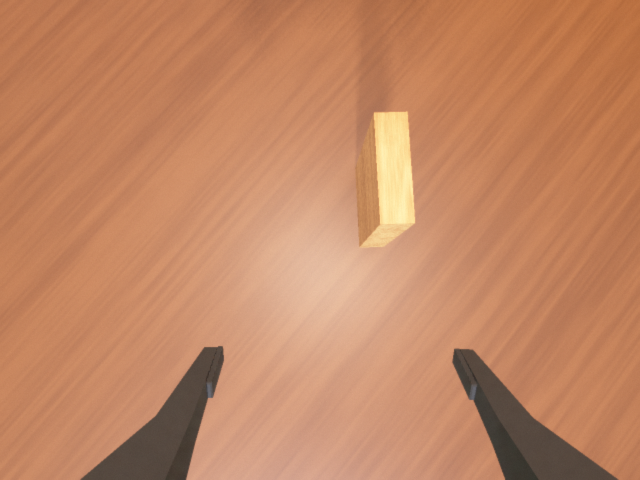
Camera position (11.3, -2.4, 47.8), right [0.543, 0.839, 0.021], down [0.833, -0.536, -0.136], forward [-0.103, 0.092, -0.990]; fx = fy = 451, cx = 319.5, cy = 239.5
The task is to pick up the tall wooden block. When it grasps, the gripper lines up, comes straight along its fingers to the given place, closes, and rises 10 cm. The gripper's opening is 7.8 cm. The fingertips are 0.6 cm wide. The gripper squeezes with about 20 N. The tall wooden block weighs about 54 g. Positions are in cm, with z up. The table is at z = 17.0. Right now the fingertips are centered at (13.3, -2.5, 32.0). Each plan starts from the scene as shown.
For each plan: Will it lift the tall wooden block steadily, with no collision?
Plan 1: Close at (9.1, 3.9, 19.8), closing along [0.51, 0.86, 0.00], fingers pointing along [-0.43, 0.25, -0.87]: Yes
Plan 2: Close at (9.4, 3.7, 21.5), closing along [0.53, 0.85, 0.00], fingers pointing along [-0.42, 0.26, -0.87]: Yes
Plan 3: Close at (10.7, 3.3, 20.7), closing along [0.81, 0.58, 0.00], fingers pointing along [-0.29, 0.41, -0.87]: No
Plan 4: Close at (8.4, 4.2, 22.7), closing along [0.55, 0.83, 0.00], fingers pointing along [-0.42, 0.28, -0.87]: Yes
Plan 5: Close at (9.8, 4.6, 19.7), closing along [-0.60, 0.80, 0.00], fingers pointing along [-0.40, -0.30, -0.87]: No
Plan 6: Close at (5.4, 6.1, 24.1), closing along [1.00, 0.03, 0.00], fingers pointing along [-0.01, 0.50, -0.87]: No
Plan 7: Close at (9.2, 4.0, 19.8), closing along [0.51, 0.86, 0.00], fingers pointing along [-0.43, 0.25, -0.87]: Yes
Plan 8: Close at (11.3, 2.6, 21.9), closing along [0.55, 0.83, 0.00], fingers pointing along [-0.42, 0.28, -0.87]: No
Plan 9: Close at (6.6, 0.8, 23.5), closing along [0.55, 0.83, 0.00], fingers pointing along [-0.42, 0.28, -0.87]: No
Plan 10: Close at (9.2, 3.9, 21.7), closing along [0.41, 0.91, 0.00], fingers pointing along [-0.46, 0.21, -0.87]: Yes
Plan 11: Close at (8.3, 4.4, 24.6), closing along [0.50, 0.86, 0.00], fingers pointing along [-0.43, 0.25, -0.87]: Yes
